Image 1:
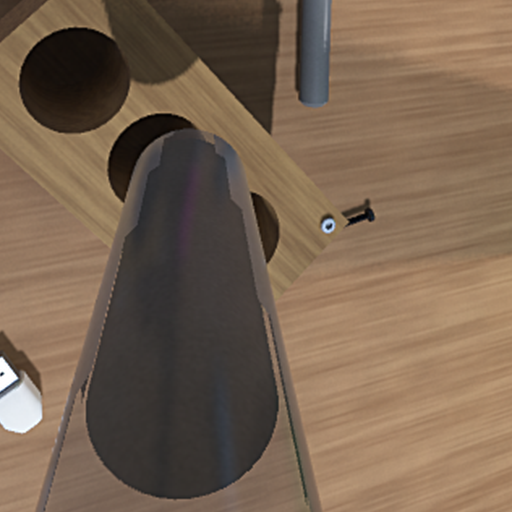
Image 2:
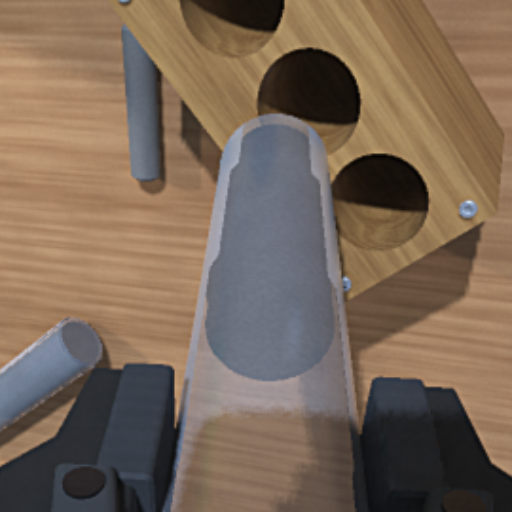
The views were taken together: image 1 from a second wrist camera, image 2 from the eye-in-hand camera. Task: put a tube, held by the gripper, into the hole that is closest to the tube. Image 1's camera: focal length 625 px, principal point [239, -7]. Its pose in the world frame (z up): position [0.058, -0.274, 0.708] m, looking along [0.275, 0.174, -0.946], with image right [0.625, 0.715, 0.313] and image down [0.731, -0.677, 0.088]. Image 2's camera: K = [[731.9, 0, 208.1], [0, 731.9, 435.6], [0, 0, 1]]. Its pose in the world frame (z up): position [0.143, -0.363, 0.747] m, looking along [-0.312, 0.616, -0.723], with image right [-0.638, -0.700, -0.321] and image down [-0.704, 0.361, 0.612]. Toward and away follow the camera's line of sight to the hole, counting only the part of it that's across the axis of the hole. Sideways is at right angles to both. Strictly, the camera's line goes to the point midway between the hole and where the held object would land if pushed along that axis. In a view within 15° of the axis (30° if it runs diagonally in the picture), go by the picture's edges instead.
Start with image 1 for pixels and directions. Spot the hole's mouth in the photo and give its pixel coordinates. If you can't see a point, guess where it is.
[159, 163]

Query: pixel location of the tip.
[189, 184]

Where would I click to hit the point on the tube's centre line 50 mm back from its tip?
[185, 304]

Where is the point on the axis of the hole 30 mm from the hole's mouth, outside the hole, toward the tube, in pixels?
[184, 207]

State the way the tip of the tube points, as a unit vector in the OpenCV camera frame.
[-0.07, -0.06, 1.00]

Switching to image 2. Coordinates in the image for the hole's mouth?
[307, 106]

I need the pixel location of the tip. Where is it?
[273, 168]

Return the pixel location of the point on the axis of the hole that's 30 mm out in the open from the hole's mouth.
[280, 141]

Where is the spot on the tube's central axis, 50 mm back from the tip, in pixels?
[271, 268]

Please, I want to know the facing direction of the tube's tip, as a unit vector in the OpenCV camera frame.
[0.08, -0.66, 0.74]

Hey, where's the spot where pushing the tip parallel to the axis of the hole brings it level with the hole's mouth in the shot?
[302, 129]

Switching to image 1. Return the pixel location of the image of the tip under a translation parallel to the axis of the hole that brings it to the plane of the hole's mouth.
[162, 141]

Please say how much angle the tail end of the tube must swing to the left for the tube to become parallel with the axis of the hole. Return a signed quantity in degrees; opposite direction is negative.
-12

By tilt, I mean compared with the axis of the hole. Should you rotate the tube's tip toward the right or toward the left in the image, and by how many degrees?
Toward the left, 12°

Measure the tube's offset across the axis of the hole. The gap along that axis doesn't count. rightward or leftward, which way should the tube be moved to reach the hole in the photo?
leftward

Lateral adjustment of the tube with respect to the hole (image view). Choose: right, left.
Left

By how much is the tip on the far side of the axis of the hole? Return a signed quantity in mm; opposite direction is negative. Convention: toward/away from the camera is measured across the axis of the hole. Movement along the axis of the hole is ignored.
-5

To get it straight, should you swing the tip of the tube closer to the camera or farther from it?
closer

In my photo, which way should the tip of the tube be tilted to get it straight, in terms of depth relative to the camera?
Toward the camera

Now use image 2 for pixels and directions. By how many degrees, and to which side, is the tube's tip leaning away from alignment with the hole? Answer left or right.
14 degrees, left

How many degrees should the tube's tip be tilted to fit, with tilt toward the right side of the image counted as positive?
14°
